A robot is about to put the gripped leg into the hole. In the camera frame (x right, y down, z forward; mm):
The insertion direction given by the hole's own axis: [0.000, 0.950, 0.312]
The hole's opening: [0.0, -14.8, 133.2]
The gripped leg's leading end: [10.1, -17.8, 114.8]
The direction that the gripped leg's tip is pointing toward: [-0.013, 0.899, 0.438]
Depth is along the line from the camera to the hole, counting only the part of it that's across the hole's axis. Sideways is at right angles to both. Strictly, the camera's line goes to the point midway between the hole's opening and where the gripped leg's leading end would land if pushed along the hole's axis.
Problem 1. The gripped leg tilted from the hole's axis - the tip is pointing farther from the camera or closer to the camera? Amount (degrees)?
Farther, 8°

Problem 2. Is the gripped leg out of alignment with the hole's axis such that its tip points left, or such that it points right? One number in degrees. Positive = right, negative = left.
-1

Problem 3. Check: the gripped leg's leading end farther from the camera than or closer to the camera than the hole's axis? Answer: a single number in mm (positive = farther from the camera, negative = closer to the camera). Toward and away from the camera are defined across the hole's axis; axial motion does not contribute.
-16.2

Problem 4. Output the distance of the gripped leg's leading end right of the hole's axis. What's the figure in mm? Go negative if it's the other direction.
10.8
